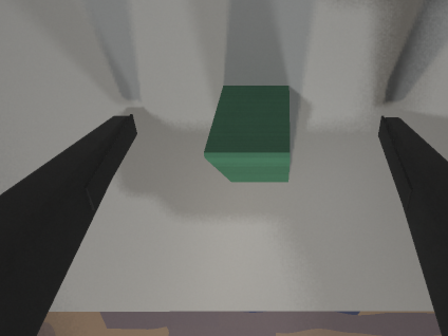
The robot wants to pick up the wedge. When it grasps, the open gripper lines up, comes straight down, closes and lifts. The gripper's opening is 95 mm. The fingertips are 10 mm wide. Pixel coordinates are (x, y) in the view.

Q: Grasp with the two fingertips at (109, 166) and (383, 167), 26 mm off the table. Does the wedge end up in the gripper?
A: Yes.
